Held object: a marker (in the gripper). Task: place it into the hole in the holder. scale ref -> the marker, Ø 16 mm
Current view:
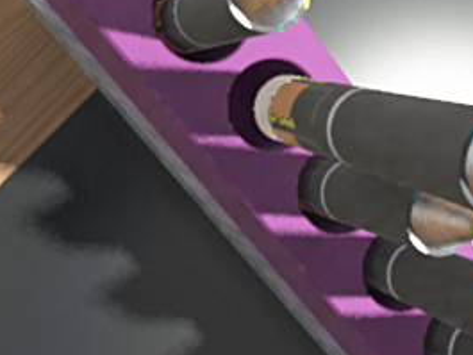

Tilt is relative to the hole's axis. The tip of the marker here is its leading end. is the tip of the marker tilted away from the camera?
no
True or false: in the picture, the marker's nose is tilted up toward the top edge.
True
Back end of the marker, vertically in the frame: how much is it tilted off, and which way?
4°, down
